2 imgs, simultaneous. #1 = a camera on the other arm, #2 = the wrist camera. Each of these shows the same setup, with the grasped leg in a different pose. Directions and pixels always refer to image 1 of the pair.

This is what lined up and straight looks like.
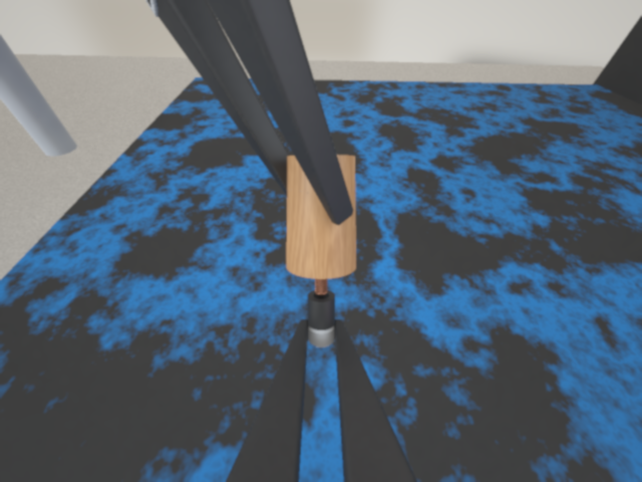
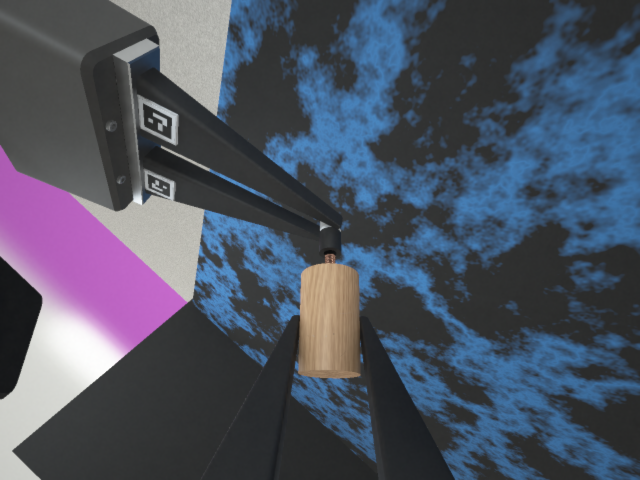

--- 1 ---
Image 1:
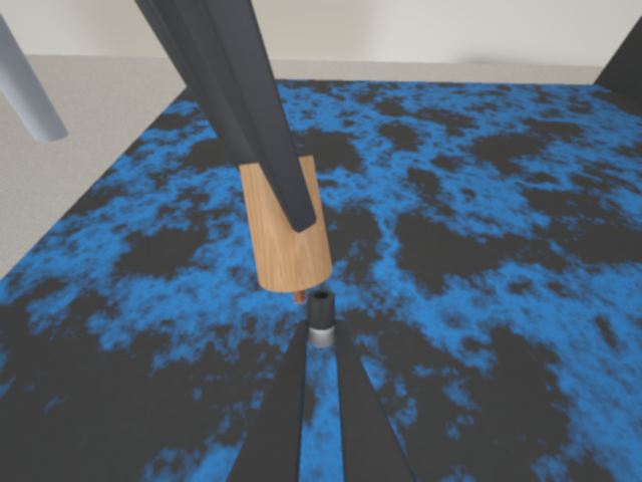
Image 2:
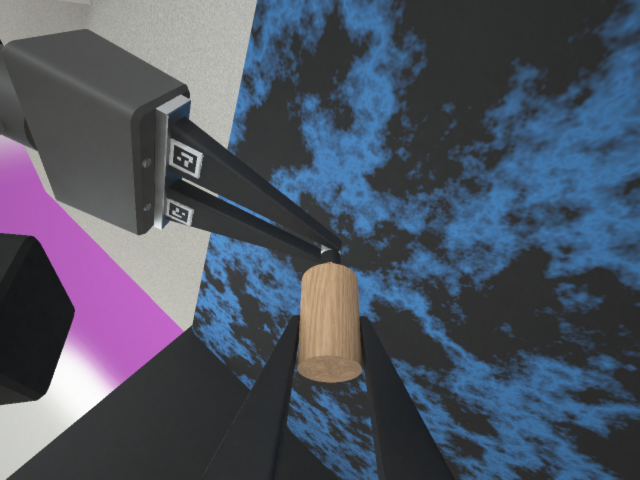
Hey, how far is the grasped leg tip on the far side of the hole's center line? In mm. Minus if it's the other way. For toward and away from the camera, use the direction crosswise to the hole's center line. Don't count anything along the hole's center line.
-5.2

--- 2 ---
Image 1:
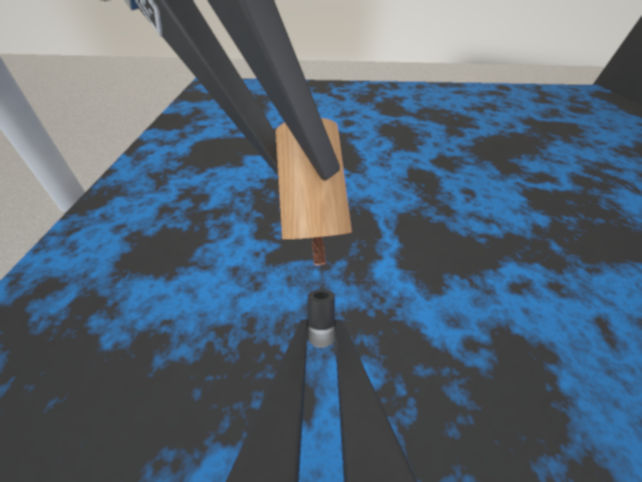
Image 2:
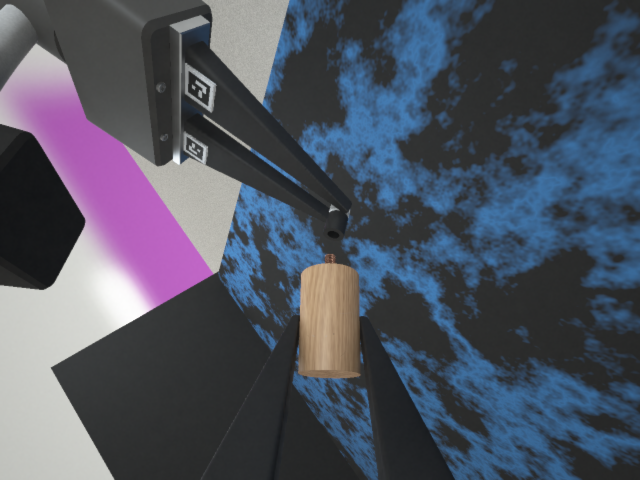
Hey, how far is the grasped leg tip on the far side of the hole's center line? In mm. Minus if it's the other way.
1.3

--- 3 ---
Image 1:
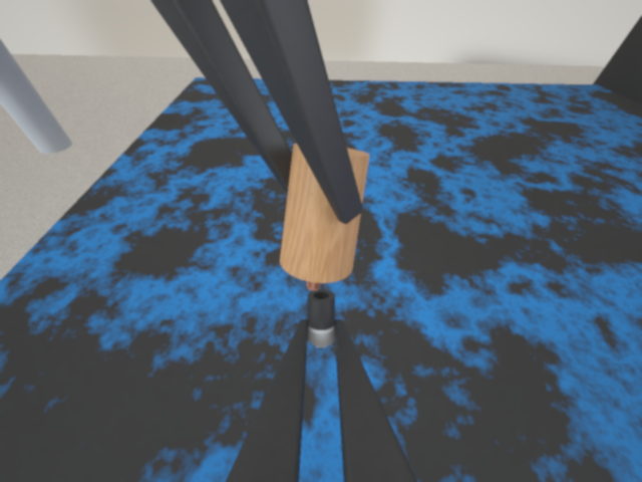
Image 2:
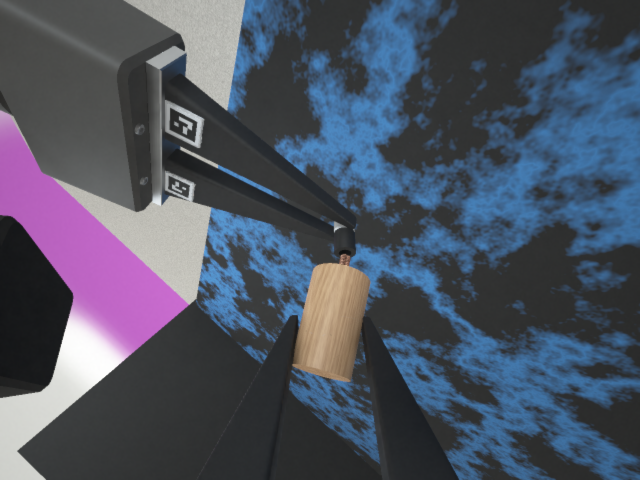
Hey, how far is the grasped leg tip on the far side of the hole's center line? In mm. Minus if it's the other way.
-1.9

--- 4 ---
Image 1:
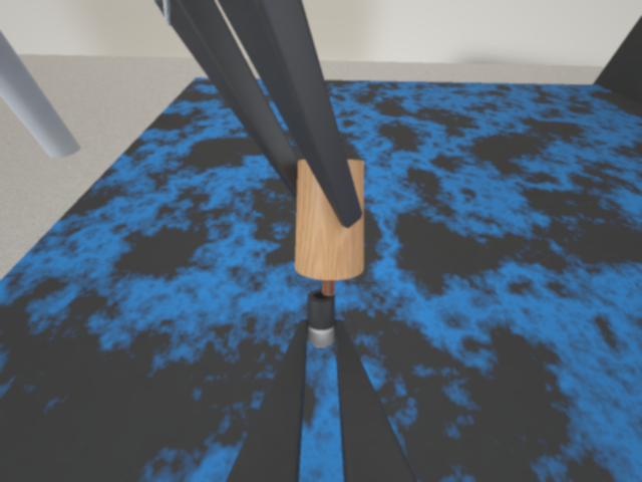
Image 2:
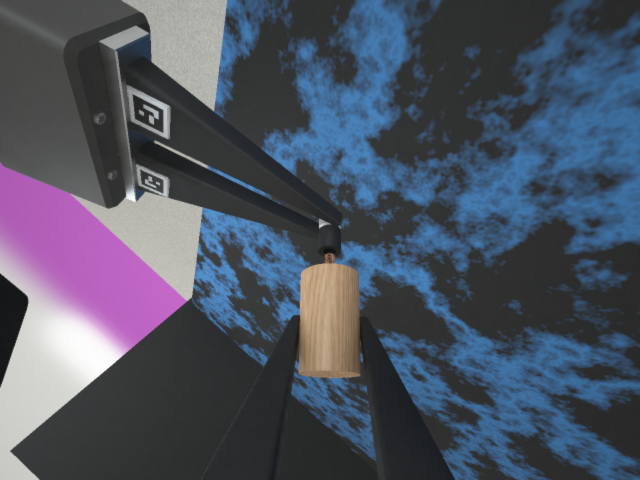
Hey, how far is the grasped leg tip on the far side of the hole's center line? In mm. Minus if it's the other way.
2.1

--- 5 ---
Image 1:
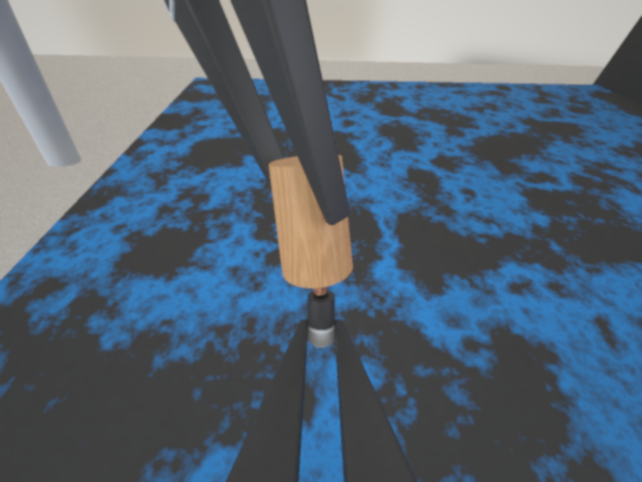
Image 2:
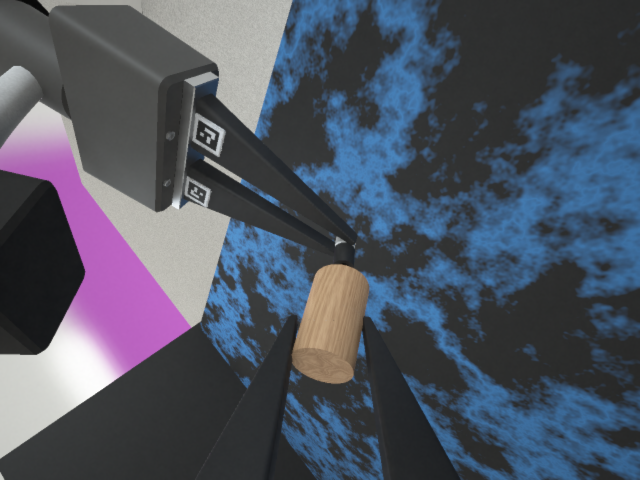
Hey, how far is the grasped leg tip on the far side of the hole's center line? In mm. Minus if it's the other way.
1.2
